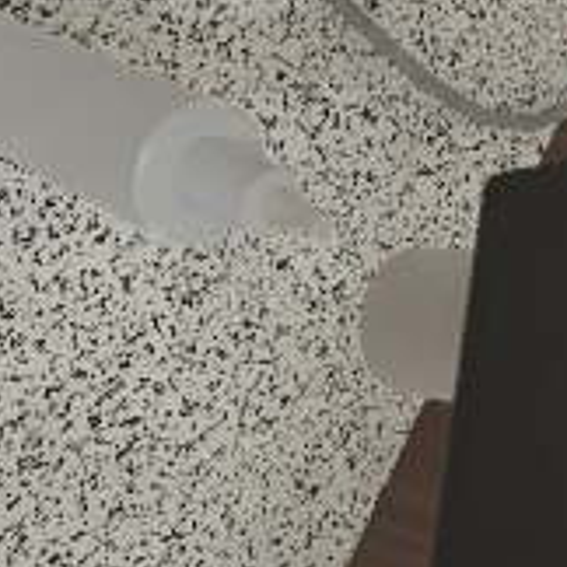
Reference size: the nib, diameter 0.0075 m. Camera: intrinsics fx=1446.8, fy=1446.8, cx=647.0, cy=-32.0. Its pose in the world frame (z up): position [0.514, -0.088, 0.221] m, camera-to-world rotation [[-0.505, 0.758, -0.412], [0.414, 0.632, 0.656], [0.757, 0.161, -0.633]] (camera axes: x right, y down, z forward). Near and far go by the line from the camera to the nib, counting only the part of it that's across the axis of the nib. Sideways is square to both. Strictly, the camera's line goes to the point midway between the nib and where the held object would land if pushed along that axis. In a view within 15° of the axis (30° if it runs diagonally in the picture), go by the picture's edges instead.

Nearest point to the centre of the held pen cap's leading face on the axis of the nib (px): (431, 275)

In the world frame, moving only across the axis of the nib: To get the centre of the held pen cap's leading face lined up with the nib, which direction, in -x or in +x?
-x
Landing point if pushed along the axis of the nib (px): (306, 267)

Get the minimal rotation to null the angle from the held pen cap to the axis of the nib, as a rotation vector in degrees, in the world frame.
[-11, 10, 0]

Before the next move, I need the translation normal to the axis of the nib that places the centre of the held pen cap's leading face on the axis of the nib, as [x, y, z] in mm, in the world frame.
[-3.6, -1.3, 0.0]

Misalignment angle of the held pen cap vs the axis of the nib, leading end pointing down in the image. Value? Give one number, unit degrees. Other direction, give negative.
+12.5

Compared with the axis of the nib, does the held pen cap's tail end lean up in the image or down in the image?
Up

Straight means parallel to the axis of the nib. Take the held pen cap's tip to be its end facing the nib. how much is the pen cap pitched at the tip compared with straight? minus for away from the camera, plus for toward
-8.5°

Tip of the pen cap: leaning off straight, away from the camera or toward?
Away
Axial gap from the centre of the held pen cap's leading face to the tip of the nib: 15 mm
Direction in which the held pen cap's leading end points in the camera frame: [-0.74, 0.10, 0.66]

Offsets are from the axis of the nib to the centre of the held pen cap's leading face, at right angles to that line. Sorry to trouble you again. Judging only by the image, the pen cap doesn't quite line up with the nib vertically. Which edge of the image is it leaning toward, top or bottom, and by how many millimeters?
Bottom, 4 mm

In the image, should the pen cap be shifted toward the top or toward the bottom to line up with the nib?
Toward the top
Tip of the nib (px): (322, 226)

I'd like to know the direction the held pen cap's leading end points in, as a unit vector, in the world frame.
[0.18, 0.19, -0.97]
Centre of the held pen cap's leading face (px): (415, 319)
